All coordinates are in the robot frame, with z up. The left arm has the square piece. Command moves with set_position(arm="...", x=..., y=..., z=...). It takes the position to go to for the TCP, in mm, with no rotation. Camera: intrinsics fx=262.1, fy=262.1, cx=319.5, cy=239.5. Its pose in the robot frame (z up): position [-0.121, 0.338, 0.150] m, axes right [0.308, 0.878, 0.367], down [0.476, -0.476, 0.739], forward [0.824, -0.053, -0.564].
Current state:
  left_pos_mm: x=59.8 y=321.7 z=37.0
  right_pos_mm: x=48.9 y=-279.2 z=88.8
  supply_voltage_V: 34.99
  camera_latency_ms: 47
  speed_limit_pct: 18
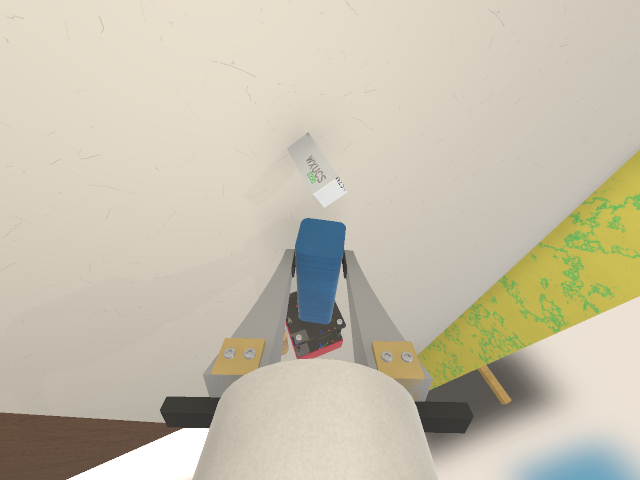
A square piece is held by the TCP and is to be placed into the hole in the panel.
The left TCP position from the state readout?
x=59.8 y=321.7 z=37.0
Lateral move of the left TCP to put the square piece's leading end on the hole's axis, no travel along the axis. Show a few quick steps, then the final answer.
Now at x=59.8 y=321.7 z=37.0
Move by x=-1.1 y=-3.0 z=-0.6
x: 59.8 - 1.1 = 58.7
y: 321.7 - 3.0 = 318.7
z: 37.0 - 0.6 = 36.4
Final answer: set_position(arm="left", x=58.7, y=318.7, z=36.4)
